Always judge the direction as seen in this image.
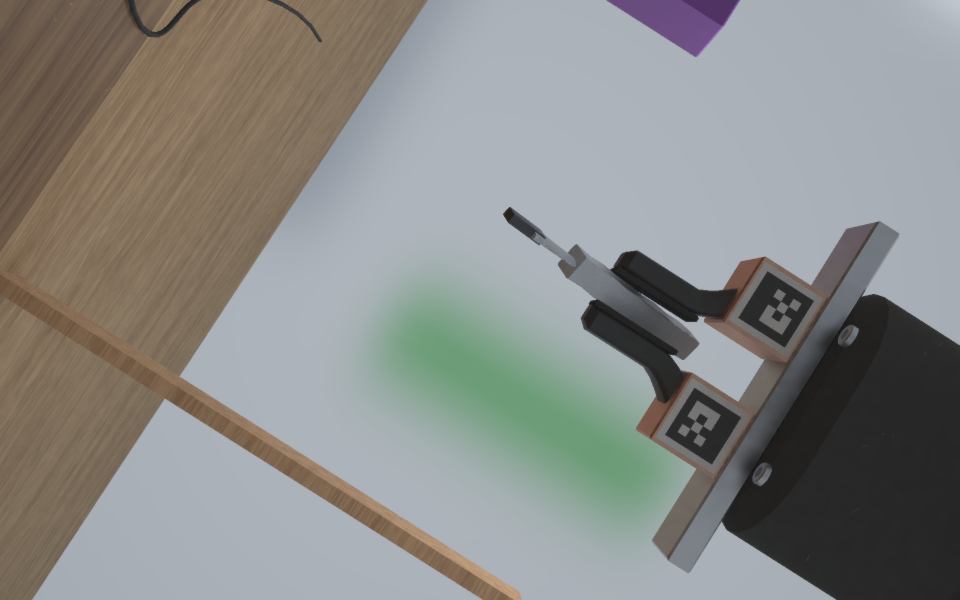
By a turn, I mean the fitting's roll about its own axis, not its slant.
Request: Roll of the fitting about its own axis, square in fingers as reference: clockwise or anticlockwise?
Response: clockwise
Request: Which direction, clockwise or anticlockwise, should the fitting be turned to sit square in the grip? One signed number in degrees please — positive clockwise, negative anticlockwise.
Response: -19
